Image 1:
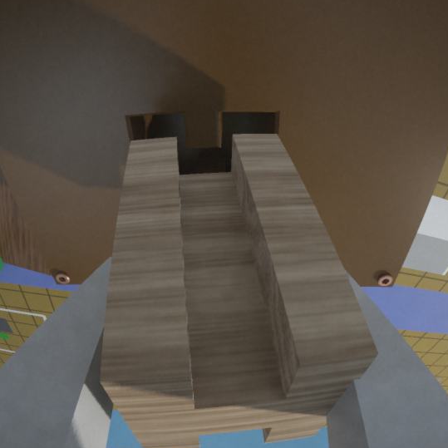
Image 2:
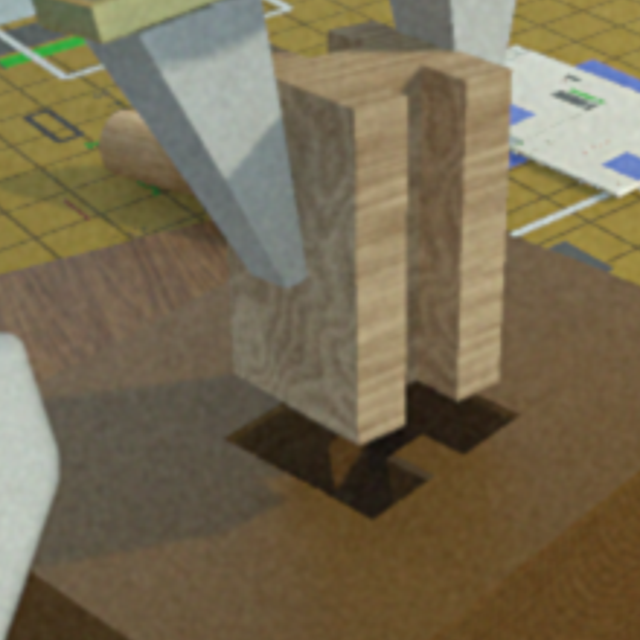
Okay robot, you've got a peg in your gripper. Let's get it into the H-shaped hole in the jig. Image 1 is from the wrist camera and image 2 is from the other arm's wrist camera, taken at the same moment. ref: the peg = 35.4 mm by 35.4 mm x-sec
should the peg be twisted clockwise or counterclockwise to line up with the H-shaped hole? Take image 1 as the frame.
counterclockwise
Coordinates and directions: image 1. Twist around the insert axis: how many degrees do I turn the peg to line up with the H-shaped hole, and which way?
3°, counterclockwise
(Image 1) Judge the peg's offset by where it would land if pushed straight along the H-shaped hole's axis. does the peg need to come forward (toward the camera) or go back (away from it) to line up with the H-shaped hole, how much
back, 0.7 mm
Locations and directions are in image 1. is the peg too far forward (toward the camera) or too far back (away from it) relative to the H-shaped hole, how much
too far forward, 0.7 mm
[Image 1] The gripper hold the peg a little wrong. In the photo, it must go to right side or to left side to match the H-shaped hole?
Left side
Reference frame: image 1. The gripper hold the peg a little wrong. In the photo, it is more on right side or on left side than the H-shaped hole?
Right side
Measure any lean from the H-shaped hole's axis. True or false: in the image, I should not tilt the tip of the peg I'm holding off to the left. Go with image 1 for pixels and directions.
True
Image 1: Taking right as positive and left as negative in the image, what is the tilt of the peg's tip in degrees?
-8°
